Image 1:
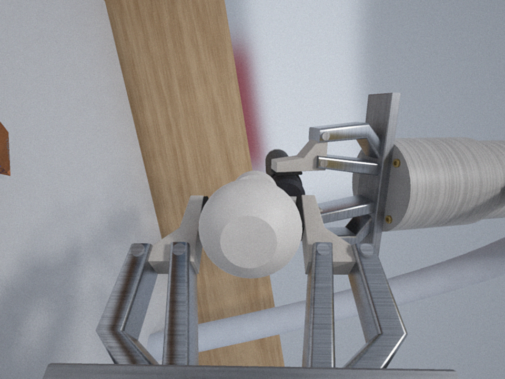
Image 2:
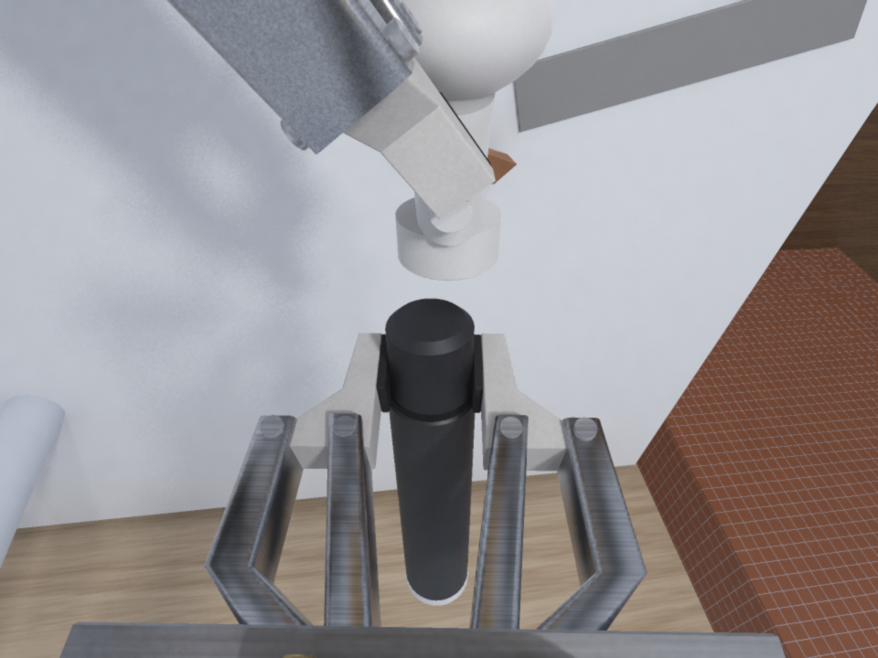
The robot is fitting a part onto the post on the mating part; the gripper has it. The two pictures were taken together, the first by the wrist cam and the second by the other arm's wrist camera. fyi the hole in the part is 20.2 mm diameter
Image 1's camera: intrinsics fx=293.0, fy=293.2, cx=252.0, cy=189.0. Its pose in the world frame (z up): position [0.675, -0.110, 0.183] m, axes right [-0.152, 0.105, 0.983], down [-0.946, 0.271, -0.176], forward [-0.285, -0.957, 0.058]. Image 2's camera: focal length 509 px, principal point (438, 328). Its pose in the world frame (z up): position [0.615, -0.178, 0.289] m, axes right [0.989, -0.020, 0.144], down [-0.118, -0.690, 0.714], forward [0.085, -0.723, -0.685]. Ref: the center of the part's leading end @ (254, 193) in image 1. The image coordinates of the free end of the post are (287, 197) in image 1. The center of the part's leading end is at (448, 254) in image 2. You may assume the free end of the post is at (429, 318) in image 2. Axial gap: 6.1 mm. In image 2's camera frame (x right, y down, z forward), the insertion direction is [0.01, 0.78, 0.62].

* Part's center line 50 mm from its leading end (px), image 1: (249, 232)
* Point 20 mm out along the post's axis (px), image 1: (291, 210)
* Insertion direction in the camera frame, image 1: [0.03, -0.27, 0.96]
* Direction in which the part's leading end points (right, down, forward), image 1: [0.04, -0.26, 0.96]
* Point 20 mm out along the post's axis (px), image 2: (427, 237)
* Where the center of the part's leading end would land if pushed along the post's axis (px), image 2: (448, 275)
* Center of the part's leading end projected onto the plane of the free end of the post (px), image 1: (255, 190)
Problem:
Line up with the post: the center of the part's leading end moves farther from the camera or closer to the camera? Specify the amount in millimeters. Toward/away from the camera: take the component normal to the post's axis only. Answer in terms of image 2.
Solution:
Closer, 17.4 mm
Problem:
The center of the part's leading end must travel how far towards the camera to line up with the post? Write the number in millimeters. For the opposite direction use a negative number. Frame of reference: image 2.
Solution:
17.4
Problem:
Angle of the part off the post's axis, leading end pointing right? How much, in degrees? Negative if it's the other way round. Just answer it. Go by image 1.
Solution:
0.5
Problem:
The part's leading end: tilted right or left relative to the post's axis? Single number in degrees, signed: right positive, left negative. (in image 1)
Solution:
0.5
